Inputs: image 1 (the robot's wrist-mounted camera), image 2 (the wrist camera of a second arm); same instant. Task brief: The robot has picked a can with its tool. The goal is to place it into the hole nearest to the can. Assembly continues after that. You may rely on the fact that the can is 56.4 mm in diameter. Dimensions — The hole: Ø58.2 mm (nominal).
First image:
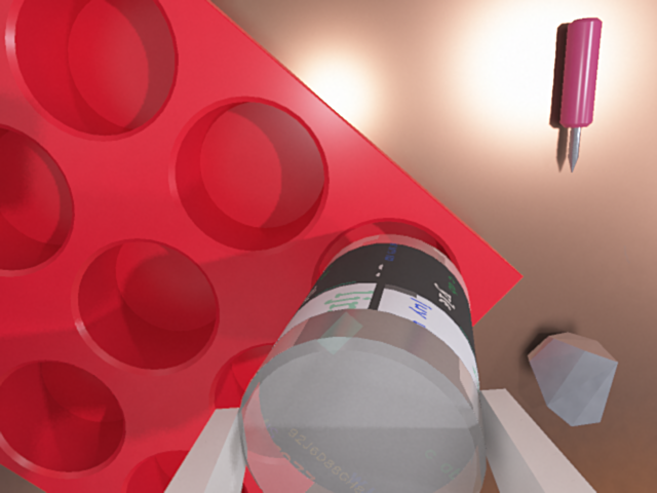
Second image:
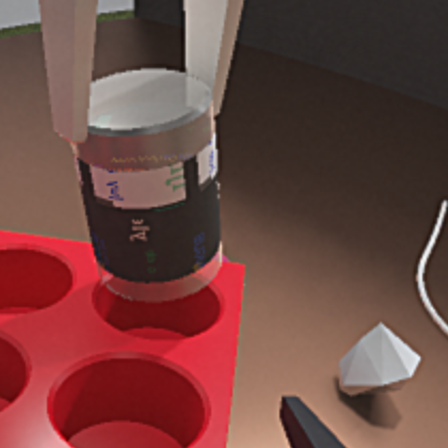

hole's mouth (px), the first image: (386, 291)
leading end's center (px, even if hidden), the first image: (391, 305)
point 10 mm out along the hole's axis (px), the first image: (388, 301)
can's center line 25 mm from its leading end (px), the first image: (383, 336)
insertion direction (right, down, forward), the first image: [0.01, -0.28, 0.96]
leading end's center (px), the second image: (159, 262)
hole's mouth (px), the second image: (158, 298)
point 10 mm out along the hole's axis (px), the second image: (160, 280)
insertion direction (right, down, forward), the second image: [-0.02, 0.86, 0.51]
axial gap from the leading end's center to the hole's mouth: 18.8 mm
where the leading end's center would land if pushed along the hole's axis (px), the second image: (156, 296)
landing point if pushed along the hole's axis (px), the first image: (386, 287)

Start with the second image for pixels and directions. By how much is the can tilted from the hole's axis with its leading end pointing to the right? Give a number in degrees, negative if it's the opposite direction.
9

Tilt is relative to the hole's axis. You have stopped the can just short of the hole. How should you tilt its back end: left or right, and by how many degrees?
Right, 9°

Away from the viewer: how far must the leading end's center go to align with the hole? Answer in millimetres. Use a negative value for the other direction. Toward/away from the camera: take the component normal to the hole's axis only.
-1.5

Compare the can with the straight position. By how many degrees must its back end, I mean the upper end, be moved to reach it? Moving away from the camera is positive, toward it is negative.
+8°
